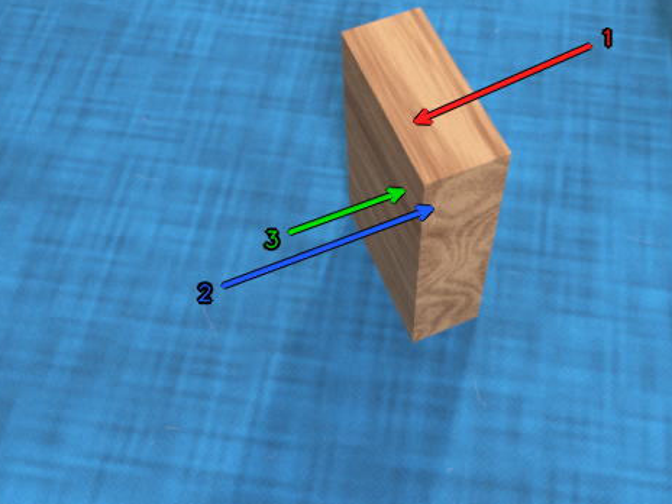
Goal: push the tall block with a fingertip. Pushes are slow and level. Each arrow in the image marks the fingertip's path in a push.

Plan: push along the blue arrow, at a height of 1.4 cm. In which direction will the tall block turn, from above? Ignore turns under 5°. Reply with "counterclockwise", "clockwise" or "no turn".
clockwise

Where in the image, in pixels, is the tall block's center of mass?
(416, 188)

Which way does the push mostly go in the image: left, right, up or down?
right

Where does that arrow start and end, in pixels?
From (224, 285) to (430, 208)
